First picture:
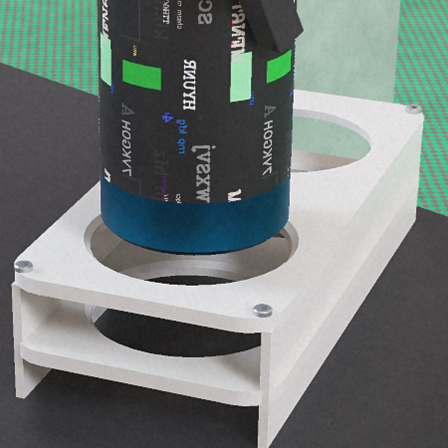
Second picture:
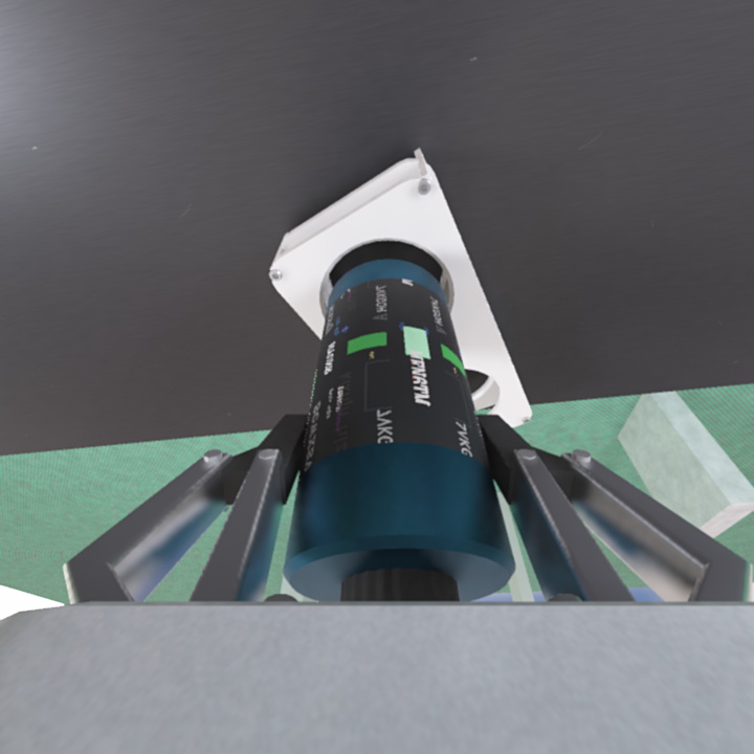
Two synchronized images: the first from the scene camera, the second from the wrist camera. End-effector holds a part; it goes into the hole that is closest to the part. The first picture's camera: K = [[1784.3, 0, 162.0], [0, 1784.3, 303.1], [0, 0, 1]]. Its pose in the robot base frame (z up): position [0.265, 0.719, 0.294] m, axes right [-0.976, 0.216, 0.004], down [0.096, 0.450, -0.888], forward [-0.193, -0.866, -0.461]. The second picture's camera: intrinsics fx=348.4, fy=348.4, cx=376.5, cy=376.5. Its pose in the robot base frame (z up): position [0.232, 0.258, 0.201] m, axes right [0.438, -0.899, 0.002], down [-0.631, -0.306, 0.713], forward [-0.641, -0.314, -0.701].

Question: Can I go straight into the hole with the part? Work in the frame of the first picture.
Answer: Yes. It's lined up and straight, so push it straight in.
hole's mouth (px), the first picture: [191, 237]
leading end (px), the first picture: [194, 217]
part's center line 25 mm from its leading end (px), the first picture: [195, 145]
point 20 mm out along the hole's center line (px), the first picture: [191, 180]
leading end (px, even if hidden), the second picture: [386, 313]
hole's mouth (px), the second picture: [386, 303]
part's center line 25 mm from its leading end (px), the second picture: [388, 344]
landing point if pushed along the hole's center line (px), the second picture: [386, 305]
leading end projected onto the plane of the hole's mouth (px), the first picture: [194, 235]
